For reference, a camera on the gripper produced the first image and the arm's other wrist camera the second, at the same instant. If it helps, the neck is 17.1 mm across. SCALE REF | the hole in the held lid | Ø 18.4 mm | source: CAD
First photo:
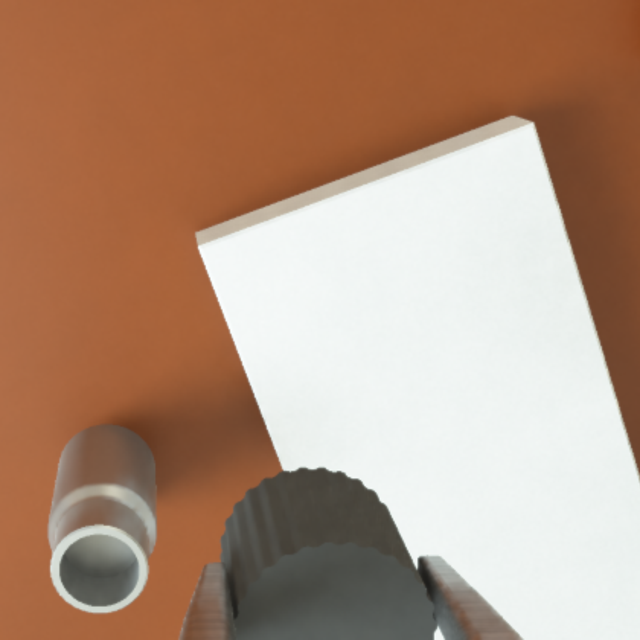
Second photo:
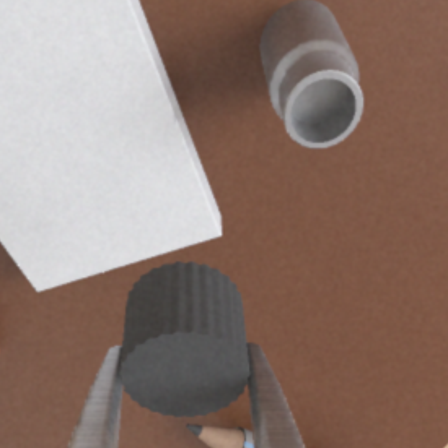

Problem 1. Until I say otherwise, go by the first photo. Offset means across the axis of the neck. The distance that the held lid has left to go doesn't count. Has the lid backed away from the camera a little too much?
No
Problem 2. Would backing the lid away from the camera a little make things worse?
No
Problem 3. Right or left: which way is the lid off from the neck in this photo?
It's off to the right.
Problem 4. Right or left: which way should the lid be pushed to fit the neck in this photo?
It should be pushed to the left.
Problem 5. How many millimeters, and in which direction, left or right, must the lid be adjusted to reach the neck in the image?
32 mm, left
